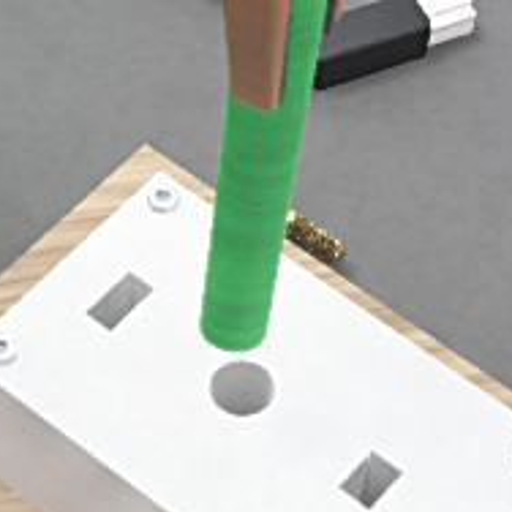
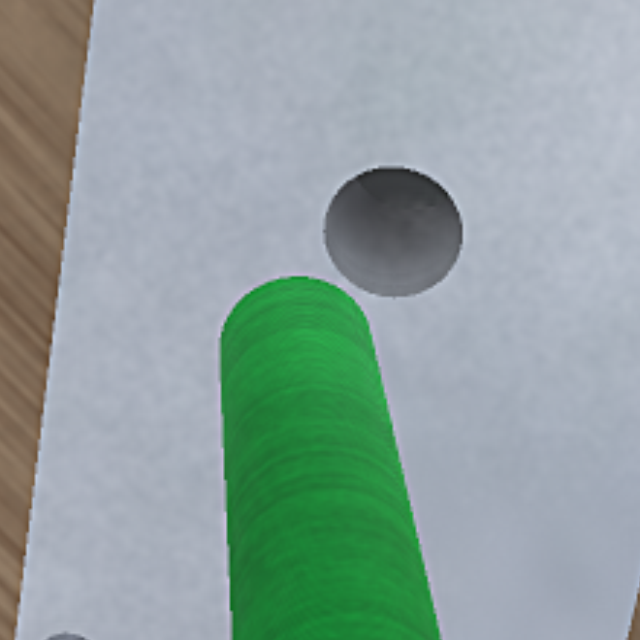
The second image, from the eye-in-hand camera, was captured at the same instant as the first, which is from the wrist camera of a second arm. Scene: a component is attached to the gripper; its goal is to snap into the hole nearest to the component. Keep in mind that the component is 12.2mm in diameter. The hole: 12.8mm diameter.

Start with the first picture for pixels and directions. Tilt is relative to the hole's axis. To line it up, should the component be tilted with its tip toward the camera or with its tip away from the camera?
Tilt it 9° with its tip away from the camera.
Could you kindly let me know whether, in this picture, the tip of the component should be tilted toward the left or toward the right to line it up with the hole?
The tip should be tilted toward the right.
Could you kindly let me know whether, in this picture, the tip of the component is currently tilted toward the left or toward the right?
The tip is tilted toward the left.
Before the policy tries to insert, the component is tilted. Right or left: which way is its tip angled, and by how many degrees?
Left, 3 degrees
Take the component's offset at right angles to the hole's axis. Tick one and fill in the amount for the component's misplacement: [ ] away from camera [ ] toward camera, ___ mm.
Toward camera, 5.4 mm
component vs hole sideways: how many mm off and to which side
2.6 mm, left
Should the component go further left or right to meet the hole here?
right
